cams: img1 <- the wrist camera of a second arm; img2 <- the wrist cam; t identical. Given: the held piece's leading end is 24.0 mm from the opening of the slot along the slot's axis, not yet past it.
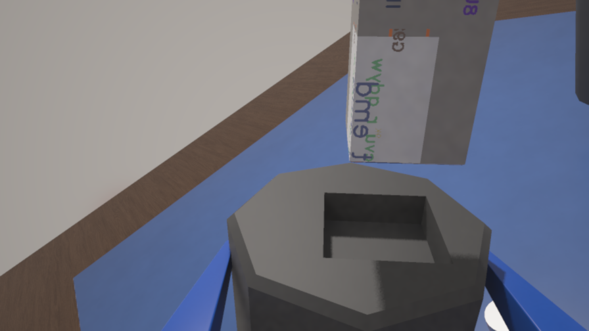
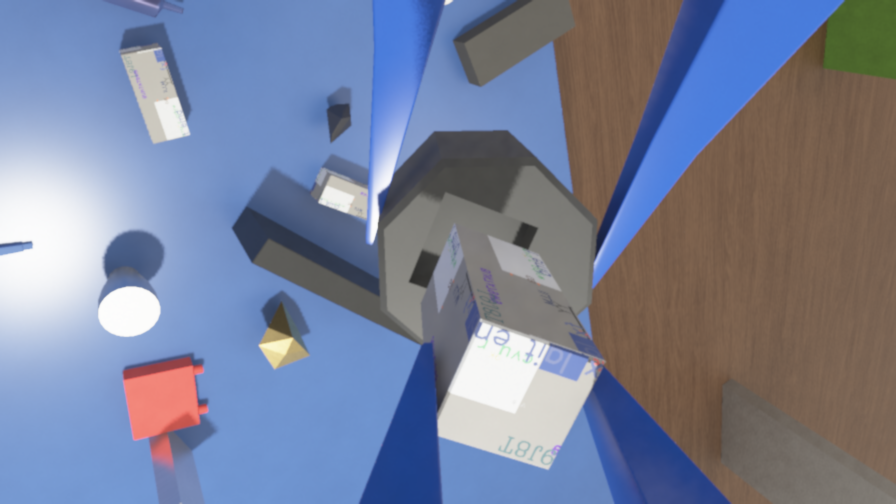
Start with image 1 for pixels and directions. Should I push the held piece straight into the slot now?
Yes. It's lined up and straight, so guide it straight in.

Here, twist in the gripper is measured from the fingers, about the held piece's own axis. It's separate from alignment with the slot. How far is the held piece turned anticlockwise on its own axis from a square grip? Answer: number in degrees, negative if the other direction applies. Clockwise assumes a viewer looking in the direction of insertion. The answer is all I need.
-22

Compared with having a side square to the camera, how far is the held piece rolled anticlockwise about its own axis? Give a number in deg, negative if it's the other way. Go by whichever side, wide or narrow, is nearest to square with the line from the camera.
11
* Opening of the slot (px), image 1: (380, 223)
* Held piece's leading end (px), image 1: (398, 141)
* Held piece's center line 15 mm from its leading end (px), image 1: (405, 77)
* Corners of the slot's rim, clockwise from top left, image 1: (324, 192), (426, 196), (453, 263), (323, 257)
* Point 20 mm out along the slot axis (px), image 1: (388, 154)
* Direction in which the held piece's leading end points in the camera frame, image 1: [0.01, 0.89, 0.46]
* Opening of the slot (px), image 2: (472, 255)
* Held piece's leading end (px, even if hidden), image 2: (479, 278)
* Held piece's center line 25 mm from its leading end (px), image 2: (491, 319)
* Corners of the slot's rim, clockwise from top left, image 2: (445, 192), (538, 227), (498, 313), (408, 282)
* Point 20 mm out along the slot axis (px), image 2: (480, 280)
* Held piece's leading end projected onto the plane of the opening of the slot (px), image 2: (470, 248)
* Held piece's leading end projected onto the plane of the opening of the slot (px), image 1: (387, 227)
